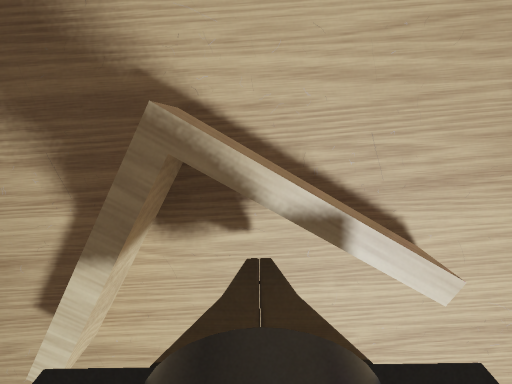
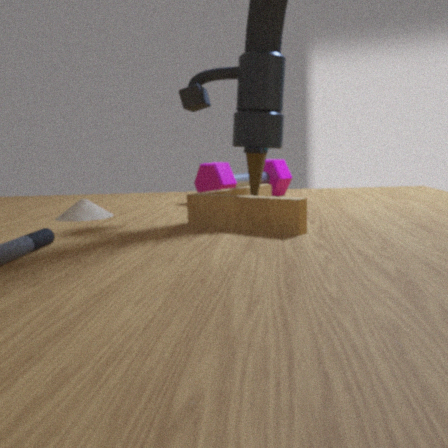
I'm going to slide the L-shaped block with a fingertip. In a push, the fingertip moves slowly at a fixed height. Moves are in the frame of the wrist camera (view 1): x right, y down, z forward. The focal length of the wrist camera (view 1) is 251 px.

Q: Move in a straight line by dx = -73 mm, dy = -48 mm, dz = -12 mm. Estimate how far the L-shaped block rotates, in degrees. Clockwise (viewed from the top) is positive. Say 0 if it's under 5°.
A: 0

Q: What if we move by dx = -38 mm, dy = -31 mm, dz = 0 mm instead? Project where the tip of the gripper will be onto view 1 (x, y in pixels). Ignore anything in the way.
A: (181, 198)

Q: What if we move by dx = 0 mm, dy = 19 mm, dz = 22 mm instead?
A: (258, 285)

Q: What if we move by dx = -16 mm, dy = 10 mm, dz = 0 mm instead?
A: (226, 283)

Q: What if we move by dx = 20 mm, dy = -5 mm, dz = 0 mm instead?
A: (300, 253)

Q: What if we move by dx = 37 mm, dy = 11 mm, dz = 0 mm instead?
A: (336, 285)

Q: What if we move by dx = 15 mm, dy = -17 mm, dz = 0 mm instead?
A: (290, 226)
